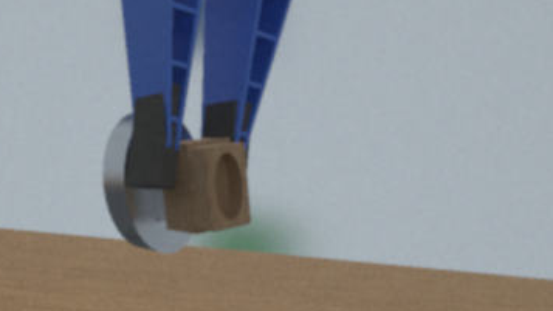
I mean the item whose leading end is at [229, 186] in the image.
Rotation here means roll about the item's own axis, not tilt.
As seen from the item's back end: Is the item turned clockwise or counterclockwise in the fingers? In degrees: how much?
15.1 deg clockwise
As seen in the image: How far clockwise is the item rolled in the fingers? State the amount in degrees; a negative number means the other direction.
-15.1
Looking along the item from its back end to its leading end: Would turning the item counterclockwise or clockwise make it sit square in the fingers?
Counterclockwise
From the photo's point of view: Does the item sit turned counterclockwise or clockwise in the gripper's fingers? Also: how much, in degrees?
15.1 deg counterclockwise
